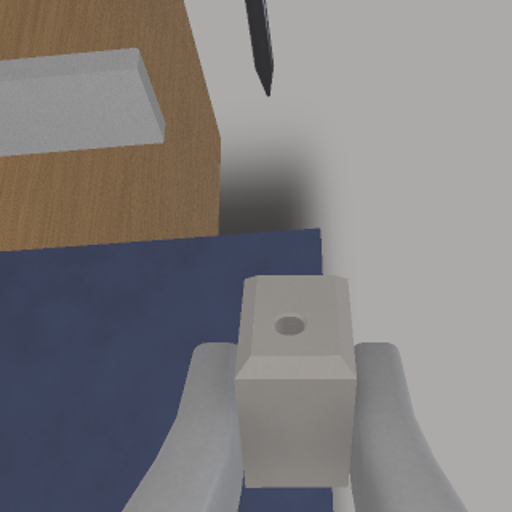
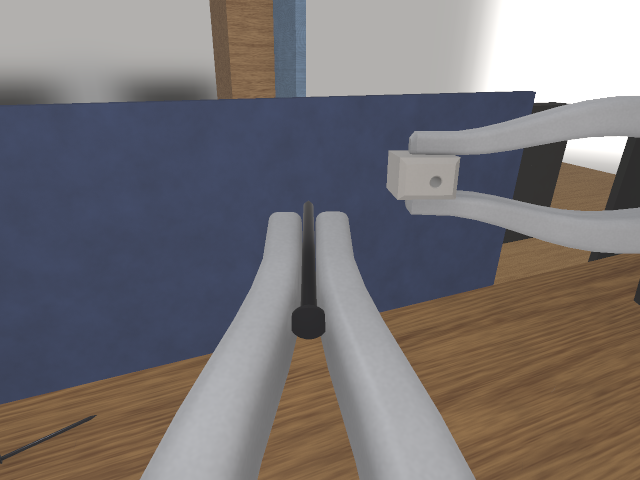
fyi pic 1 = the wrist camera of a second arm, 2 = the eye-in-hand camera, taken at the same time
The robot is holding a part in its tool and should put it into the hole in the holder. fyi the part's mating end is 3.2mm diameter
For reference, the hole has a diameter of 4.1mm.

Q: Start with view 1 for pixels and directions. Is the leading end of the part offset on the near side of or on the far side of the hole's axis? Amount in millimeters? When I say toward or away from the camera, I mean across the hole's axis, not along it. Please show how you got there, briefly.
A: View 1: leading end at (268, 96), hole at (289, 323)
View 2: leading end at (308, 201), hole at (436, 182)
Let g be the gap along the axis, d the offset away from view 1's camera, and s the offset to the right in view 1
s ≈ -2.1 mm
In view 1 it looks 38.6 mm out along the axis: 0.78 g + 0.63 d + 0.01 s = 38.6
In view 2 it looks -31.2 mm out along the axis: 0.34 g - 0.79 d - 0.52 s = -31.2
Solving: g = 12.2 mm, d = 46.1 mm
Answer: 46.1 mm to the far side

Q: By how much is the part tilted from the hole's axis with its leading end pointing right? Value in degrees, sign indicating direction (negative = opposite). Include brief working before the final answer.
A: Leading end at (268, 96)
10 mm back along its center line: (259, 32)
If it were straight, that would be at (266, 32)
The difference has a component of 6.5 px left
At about 6.26 px/mm, that's 6.5 / 6.26 = 1.0 mm
Its rear end leans asin(1.0 / 10) = 6° that way, so its leading end points right
Answer: 6
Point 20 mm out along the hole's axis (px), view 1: (286, 183)
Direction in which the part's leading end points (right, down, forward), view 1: [0.10, 0.70, 0.70]
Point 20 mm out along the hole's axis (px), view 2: (454, 193)
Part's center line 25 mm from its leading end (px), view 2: (308, 230)
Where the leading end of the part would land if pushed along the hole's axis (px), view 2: (308, 193)
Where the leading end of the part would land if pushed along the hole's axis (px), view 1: (271, 165)
